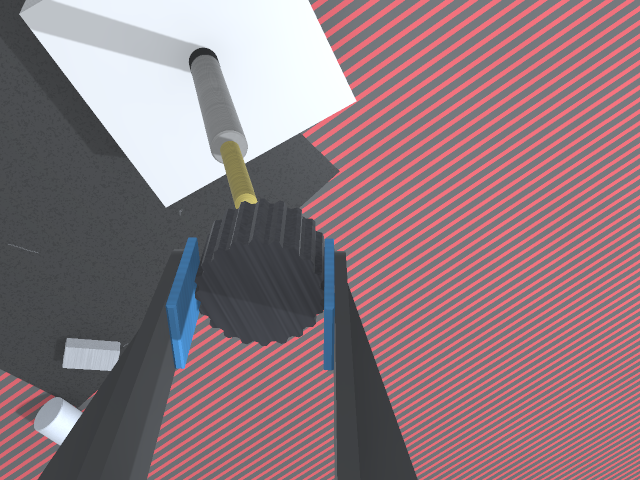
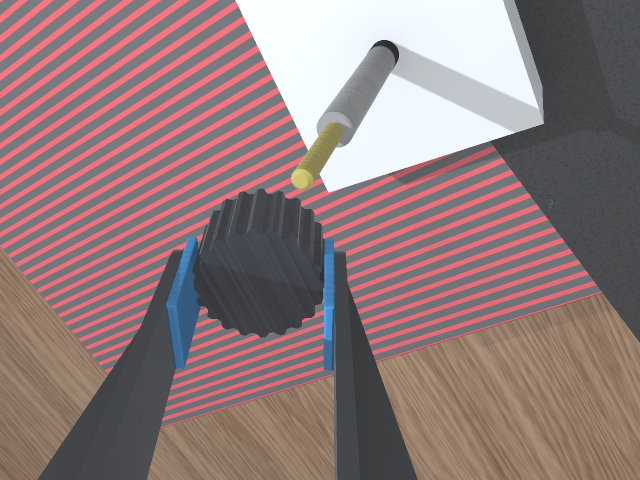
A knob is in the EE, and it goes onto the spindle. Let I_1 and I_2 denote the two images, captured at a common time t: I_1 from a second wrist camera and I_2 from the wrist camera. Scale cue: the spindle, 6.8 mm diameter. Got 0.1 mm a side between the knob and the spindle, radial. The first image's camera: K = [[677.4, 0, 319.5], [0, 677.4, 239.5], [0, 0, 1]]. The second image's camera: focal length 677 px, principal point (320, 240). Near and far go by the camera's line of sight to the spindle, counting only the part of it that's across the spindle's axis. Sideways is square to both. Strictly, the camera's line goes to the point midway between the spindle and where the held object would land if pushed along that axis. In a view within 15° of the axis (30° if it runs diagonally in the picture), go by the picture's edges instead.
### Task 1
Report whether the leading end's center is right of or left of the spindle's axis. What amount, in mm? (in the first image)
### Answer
right, 1.5 mm

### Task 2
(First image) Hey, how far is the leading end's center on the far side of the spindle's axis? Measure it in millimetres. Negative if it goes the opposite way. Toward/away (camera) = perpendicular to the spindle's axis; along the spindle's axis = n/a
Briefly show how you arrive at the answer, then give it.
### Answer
The first image: leading end at (266, 251), spindle at (246, 205)
The second image: leading end at (264, 242), spindle at (301, 181)
Let g be the gap along the axis, d the offset away from the first image's camera, and s the offset to the right in the first image
s ≈ 1.5 mm
In the first image it looks 12.7 mm out along the axis: 0.51 g + 0.86 d - 0.01 s = 12.7
In the second image it looks 18.1 mm out along the axis: 0.51 g - 0.64 d + 0.57 s = 18.1
Solving: g = 30.0 mm, d = -3.0 mm
=> -3.0

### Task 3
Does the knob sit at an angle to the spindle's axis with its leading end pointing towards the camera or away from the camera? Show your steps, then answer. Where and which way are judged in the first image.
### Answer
Leading end at (266, 251)
10 mm back along its center line: (263, 273)
If it were straight, that would be at (273, 273)
The difference has a component of 2.2 px towards the camera
At about 3.28 px/mm, that's 2.2 / 3.28 = 0.7 mm
Its tail end leans asin(0.7 / 10) = 4° that way, so its leading end points away from the camera
=> away

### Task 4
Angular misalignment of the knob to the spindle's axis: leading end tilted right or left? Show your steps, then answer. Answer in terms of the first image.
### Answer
Leading end at (266, 251)
10 mm back along its center line: (263, 273)
If it were straight, that would be at (273, 273)
The difference has a component of 9.7 px left
At about 4.09 px/mm, that's 9.7 / 4.09 = 2.4 mm
Its tail end leans asin(2.4 / 10) = 14° that way, so its leading end points right
=> right
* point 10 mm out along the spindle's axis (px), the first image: (251, 222)
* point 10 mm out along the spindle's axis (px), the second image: (290, 196)
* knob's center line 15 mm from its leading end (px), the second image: (259, 276)
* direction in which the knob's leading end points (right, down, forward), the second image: [0.01, -0.53, 0.85]
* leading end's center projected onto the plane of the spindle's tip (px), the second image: (298, 190)
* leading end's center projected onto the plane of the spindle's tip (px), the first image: (248, 195)

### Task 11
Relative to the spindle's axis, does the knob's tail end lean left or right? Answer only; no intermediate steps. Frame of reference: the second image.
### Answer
right

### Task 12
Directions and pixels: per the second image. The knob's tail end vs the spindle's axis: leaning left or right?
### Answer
right
